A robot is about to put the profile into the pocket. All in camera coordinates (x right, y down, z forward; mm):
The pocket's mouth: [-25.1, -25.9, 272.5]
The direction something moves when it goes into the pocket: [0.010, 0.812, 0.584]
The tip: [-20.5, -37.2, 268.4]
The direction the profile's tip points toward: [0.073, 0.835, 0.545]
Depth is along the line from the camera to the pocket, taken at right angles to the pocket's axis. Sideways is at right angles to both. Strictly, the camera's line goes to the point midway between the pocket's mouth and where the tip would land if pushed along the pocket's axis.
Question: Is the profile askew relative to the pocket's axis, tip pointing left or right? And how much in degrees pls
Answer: Right, 3°

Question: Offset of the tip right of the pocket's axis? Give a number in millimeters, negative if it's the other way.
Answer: 5

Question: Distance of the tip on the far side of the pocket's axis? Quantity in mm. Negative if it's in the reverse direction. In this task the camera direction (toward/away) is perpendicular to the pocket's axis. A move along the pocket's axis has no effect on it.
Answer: 3

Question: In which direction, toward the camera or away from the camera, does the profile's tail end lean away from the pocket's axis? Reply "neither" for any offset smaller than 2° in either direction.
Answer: Away
